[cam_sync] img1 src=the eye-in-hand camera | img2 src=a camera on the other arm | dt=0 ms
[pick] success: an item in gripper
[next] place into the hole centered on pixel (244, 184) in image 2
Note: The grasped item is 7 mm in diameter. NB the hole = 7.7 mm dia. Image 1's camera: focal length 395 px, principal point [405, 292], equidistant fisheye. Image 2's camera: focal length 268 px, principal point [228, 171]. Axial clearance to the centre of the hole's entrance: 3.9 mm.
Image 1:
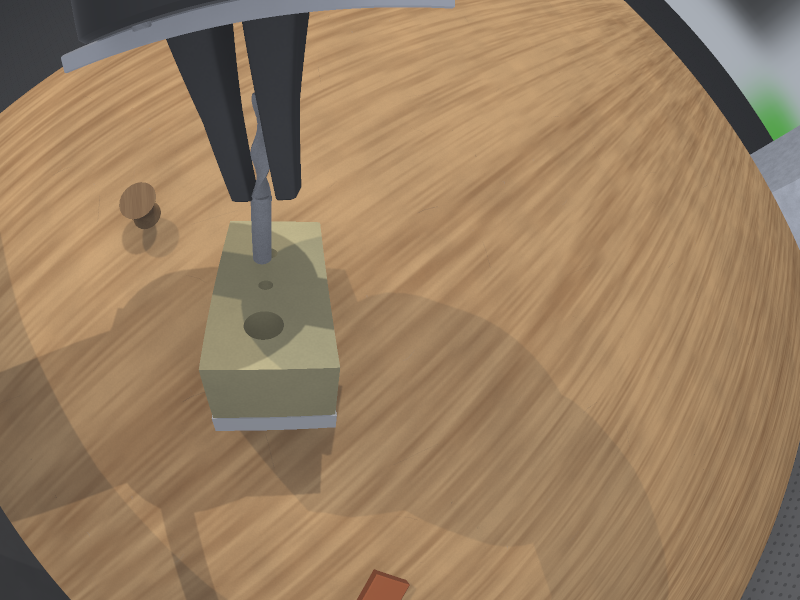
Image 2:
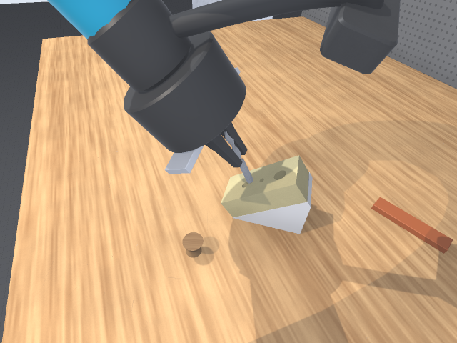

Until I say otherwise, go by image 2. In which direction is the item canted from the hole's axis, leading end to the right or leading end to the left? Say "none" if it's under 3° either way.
Left

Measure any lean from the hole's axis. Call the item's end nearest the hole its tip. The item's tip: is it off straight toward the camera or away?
Away, by 5.6°.

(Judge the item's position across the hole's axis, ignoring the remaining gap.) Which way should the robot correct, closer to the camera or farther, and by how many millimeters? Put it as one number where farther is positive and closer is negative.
+7.0 mm

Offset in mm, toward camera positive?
7.0 mm

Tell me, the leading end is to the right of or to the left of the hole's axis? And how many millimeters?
Right, 7.0 mm
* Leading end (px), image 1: [262, 259]
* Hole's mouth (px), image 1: [268, 253]
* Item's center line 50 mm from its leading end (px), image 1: [262, 135]
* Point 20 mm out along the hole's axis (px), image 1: [268, 208]
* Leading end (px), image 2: [250, 181]
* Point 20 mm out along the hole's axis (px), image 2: [234, 171]
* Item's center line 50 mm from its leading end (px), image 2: [231, 142]
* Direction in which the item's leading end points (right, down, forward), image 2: [0.40, 0.73, 0.55]
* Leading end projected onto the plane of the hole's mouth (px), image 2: [252, 183]
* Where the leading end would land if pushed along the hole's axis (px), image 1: [262, 267]
